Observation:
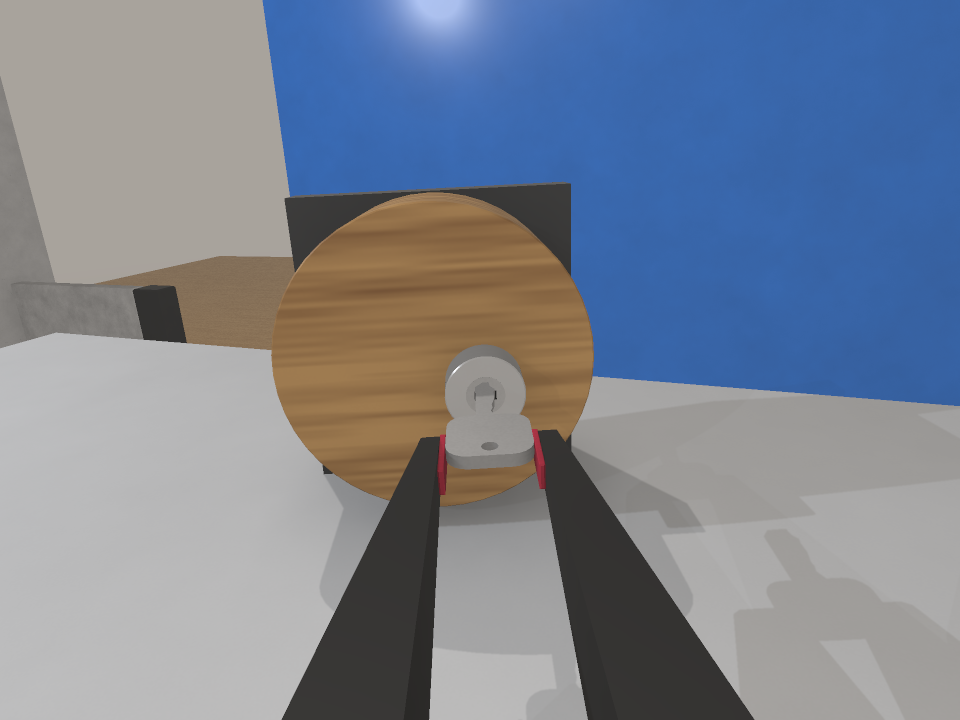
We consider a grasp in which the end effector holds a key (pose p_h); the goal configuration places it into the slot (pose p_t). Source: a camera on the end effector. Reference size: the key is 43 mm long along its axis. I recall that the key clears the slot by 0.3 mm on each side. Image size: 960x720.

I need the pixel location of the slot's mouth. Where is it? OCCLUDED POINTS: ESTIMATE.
(485, 395)
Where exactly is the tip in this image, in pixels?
(485, 386)
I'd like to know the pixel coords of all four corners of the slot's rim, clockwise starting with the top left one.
(474, 391), (496, 390), (496, 399), (474, 400)
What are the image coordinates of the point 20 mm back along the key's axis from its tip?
(487, 416)
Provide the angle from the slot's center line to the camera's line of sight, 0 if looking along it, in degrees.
22°
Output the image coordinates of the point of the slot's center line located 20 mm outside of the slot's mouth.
(488, 422)
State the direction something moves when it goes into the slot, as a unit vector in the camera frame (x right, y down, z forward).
[-0.04, -0.31, 0.95]
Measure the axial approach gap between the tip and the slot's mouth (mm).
5.6 mm
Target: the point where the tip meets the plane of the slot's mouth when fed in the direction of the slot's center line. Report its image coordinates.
(484, 379)
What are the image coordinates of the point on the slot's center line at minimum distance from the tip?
(486, 402)
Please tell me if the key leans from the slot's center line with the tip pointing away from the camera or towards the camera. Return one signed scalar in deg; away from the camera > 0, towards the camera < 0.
-3
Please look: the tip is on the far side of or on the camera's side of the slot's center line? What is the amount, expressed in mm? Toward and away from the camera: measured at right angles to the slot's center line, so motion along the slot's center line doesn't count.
Camera's side, 5.2 mm
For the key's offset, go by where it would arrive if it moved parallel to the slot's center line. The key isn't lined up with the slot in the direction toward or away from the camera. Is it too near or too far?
Too near
